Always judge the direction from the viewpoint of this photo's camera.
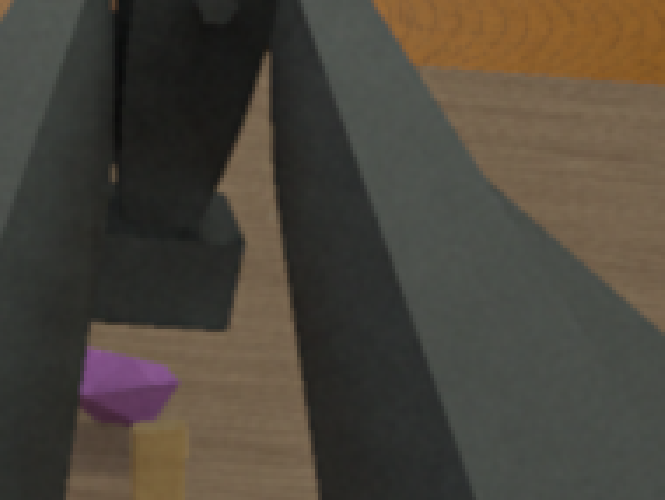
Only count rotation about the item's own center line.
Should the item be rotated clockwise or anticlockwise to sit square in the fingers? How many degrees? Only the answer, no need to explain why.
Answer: 9° clockwise
